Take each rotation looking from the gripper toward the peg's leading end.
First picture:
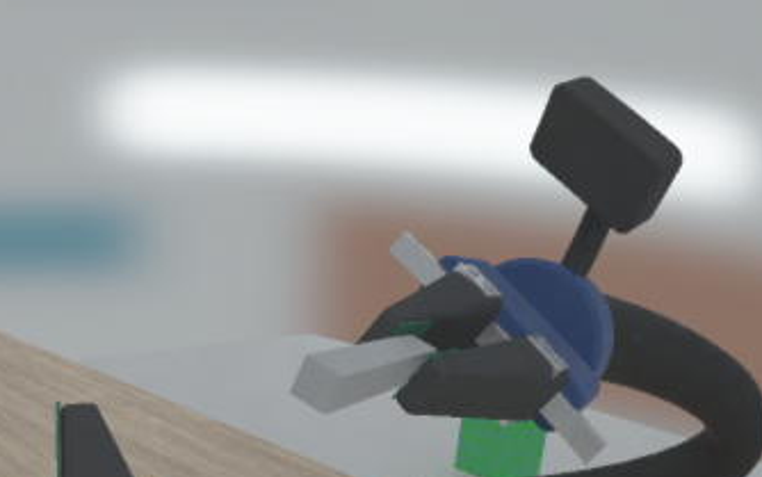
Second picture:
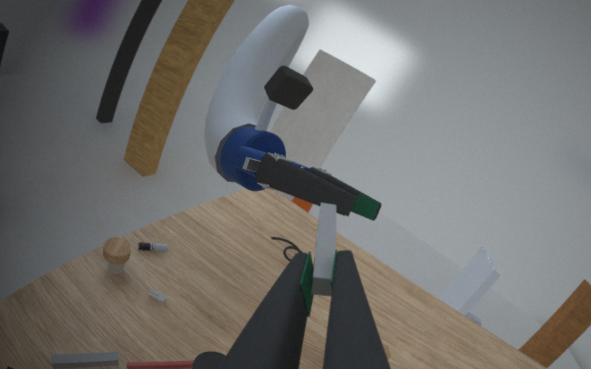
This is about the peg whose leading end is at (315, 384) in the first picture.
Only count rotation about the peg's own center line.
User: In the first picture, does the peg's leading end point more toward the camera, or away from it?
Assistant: toward

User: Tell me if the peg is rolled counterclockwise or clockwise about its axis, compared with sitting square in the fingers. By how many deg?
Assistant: 16 degrees clockwise
